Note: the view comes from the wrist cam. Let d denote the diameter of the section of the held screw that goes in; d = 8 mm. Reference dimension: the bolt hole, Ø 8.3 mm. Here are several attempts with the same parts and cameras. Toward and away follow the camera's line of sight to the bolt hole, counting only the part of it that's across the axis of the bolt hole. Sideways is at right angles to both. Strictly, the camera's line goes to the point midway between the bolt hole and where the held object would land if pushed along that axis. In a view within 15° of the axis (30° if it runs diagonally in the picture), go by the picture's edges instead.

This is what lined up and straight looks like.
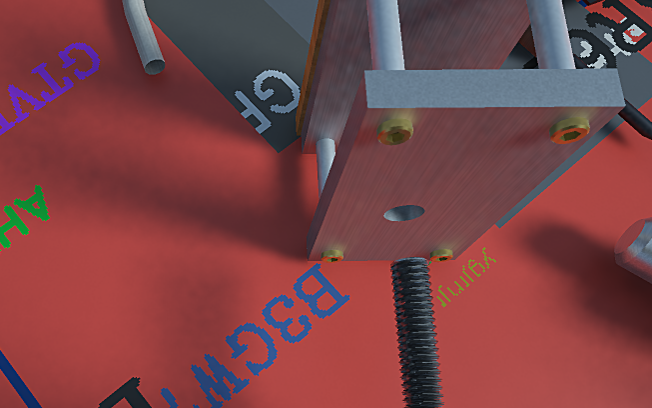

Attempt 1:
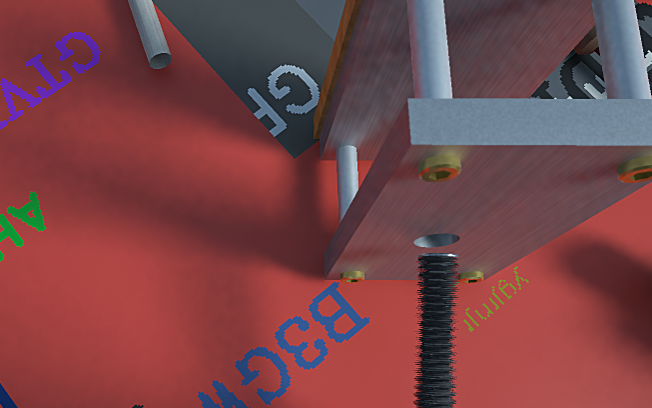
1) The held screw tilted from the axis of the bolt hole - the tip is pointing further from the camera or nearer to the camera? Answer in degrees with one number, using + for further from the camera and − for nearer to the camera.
-9
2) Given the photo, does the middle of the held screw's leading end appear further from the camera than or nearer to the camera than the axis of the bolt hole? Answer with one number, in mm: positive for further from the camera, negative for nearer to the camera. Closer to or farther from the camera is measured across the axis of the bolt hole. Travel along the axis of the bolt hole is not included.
-0.1
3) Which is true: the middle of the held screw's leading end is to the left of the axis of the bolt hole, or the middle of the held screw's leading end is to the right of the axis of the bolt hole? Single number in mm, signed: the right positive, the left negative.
0.1
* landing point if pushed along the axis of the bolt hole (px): [436, 240]
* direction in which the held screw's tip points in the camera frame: [0.04, -1.00, 0.05]

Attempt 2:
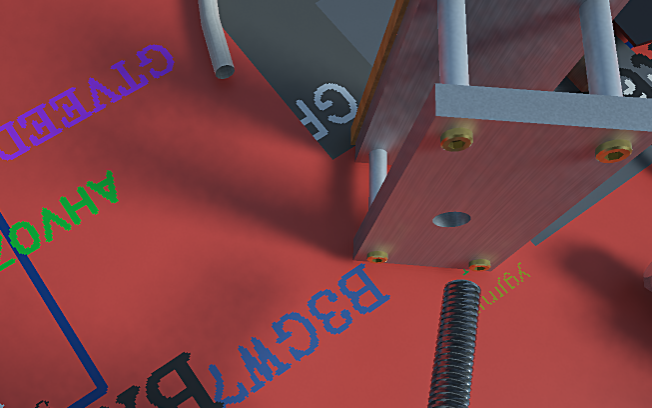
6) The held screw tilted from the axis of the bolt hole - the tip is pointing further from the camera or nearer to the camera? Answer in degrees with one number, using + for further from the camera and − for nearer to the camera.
17
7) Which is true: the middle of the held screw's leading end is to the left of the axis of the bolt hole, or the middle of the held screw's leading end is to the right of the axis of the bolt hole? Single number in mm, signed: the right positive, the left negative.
1.7
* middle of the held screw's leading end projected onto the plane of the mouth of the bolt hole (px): [459, 220]
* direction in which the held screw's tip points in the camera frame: [0.30, -0.82, 0.50]
